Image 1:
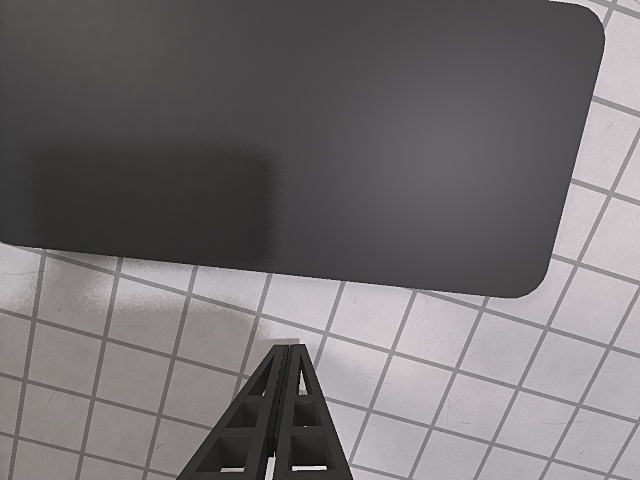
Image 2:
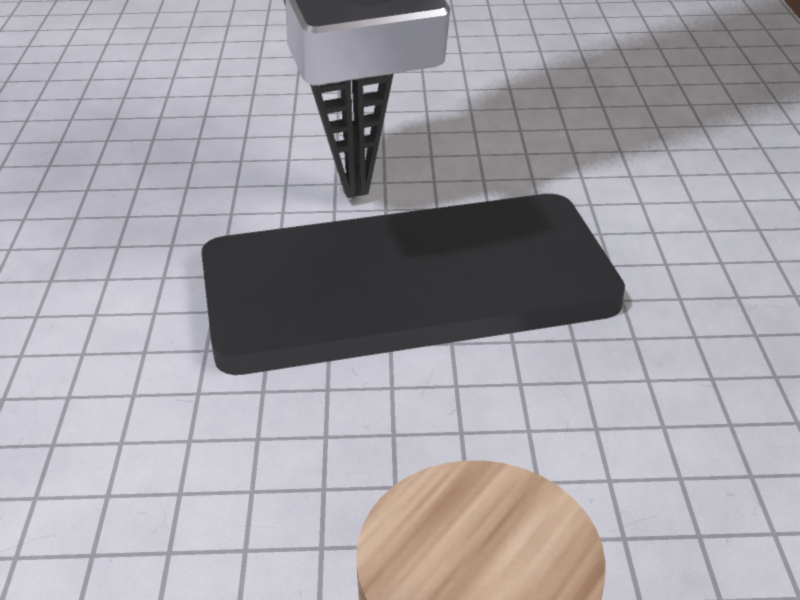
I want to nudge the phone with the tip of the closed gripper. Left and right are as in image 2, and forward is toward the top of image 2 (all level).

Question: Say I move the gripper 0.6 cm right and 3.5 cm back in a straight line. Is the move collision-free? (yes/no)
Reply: no
